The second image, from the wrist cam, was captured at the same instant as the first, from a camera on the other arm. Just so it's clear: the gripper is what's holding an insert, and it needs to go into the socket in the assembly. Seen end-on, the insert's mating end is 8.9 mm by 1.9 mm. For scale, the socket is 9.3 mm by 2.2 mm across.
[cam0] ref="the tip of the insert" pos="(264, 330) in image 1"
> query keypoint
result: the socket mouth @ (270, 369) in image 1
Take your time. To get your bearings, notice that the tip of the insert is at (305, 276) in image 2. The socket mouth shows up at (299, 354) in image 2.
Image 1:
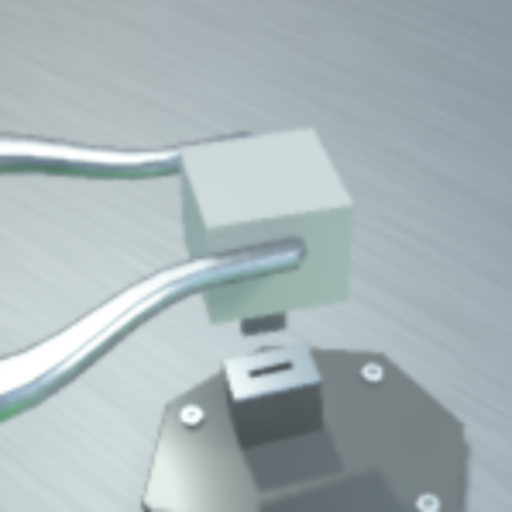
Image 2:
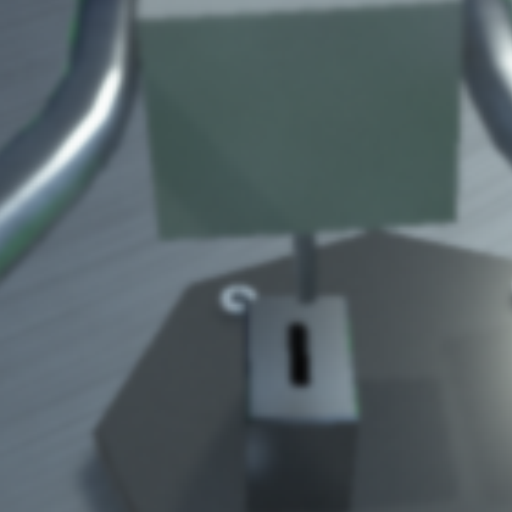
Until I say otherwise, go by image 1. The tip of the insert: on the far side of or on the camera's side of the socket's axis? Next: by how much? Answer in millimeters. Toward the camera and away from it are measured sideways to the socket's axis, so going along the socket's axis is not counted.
0.3 mm to the camera's side
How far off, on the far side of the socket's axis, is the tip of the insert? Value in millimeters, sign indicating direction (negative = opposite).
-0.3
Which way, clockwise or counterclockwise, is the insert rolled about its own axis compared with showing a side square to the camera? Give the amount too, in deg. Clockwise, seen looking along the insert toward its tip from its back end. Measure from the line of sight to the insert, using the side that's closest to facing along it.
13.8 degrees counterclockwise
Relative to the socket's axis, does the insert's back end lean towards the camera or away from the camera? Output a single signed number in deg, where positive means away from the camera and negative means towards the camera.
3.8
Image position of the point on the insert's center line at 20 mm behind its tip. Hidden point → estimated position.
(263, 248)
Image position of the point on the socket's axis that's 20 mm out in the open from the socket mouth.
(264, 298)
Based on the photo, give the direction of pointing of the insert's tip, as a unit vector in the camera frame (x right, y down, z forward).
[0.00, 0.69, 0.72]
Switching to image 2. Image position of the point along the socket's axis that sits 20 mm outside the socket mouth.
(305, 208)
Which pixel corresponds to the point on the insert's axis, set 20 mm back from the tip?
(298, 103)
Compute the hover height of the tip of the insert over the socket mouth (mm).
11.8
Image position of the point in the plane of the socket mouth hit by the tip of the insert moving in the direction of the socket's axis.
(301, 358)
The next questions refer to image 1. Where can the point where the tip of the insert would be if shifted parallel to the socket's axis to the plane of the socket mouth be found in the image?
(267, 371)
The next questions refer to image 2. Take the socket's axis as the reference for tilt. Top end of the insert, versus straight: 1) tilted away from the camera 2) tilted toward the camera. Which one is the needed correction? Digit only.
2
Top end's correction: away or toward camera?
toward
